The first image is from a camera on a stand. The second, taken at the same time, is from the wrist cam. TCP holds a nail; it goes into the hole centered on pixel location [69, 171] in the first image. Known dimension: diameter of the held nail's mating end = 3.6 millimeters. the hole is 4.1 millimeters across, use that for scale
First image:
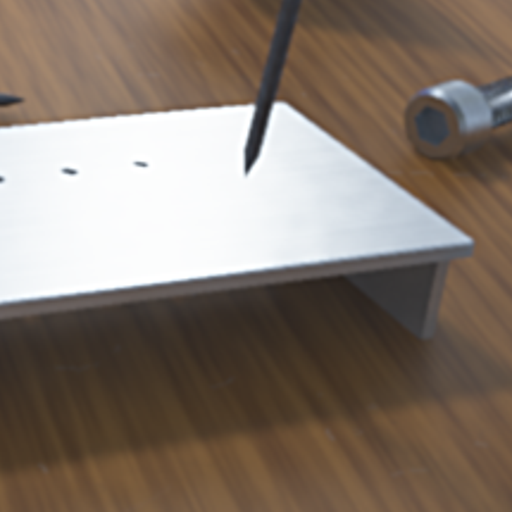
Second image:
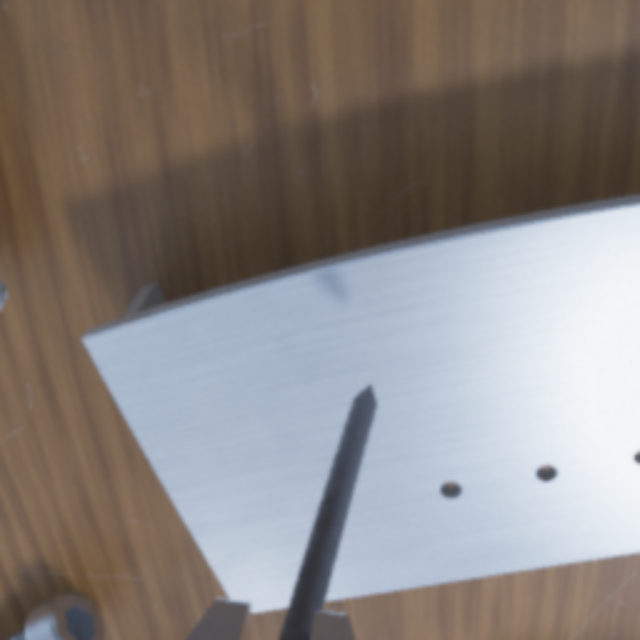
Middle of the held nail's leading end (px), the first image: [245, 177]
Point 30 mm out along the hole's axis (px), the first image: [87, 39]
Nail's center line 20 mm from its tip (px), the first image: [268, 88]
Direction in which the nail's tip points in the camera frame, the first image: [-0.14, 0.90, 0.41]
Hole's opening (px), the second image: [546, 473]
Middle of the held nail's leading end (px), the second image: [370, 385]
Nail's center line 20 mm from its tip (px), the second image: [347, 462]
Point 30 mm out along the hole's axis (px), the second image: [559, 600]
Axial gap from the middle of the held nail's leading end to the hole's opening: 11.8 mm
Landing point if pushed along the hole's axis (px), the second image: [377, 344]
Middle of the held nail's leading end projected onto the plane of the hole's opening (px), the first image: [235, 230]
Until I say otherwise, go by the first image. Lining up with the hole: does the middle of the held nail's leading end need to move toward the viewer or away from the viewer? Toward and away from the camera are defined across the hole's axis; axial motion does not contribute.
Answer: Away
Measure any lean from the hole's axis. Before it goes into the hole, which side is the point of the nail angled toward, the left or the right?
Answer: It's angled toward the left.
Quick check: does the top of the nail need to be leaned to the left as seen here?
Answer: Yes.
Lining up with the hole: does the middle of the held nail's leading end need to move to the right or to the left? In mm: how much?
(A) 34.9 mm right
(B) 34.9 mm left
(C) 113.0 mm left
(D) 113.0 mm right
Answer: B
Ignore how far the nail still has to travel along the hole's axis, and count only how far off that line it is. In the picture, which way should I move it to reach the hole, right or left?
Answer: left
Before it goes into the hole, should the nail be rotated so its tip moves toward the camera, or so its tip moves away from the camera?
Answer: It should be rotated so its tip moves toward the camera.
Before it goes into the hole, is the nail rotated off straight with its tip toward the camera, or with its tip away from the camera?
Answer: It's rotated with its tip away from the camera.
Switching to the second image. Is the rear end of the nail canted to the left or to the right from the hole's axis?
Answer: Left
